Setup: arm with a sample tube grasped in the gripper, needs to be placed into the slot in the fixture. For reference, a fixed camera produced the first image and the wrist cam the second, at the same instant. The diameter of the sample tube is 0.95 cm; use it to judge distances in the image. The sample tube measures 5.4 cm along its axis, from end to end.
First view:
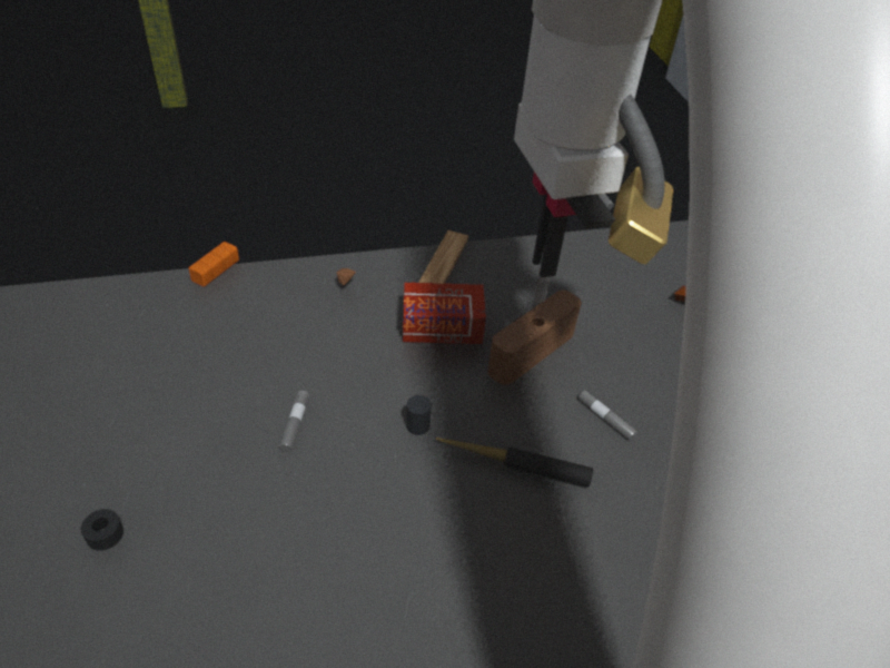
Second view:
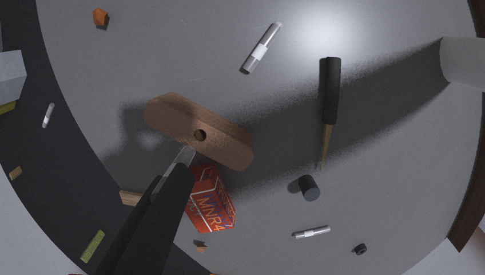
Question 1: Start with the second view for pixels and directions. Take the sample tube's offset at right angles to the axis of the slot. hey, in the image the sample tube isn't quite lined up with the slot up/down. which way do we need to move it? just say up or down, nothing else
up

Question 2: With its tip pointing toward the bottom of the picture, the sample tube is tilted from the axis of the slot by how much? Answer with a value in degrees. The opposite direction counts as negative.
0
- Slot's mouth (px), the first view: (538,321)
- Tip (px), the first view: (539,299)
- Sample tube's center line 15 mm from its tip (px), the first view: (542,285)
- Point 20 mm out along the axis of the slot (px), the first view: (541,304)
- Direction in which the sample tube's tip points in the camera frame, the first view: [-0.06, 0.71, 0.70]
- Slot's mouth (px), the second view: (199,135)
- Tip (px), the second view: (189,150)
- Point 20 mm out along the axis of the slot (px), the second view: (193,145)
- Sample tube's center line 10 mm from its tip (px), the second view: (185,157)
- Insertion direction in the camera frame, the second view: [0.01, -0.38, 0.93]
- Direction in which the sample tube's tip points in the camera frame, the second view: [0.01, -0.38, 0.93]
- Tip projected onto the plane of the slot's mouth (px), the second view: (196,139)
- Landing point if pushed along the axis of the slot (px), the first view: (535,318)

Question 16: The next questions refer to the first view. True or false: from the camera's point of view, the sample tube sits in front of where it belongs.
False

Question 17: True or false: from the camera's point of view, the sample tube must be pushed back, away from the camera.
False
